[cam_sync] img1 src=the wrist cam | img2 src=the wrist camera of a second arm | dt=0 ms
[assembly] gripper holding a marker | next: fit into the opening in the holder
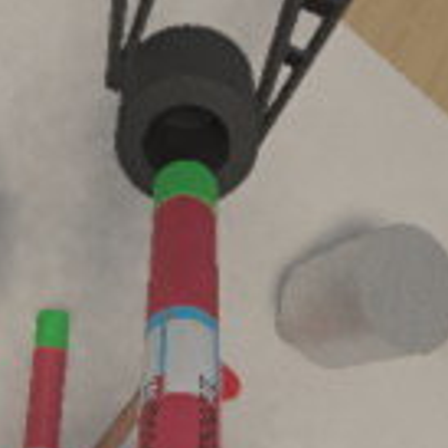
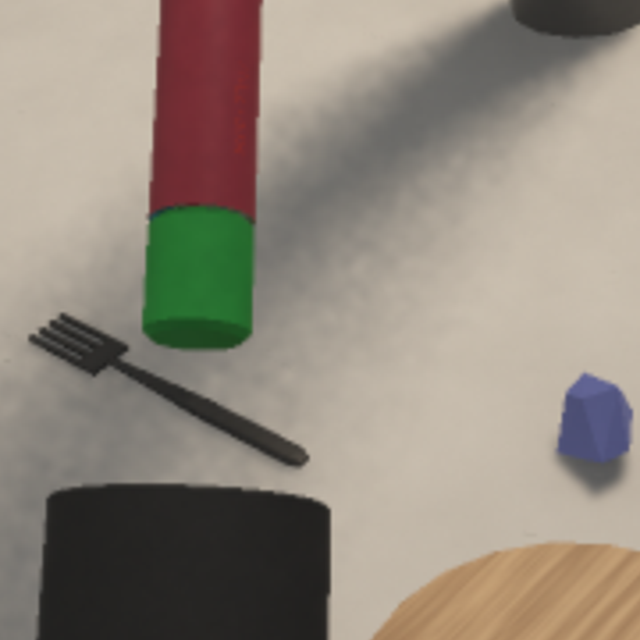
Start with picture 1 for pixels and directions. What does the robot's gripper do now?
It's lined up and straight, so push it straight in.
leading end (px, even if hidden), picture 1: (185, 186)
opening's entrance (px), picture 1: (186, 144)
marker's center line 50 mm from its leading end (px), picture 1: (182, 326)
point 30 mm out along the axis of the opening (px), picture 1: (184, 213)
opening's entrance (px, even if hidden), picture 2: (189, 502)
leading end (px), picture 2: (196, 340)
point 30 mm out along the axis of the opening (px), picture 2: (200, 252)
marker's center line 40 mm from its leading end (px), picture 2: (209, 34)
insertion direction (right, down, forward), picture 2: [-0.04, 0.95, -0.30]
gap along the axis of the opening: 19 mm
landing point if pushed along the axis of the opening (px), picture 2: (189, 502)
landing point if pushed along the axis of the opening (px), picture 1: (186, 144)
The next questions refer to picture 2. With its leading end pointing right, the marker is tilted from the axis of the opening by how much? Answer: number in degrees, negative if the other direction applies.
0
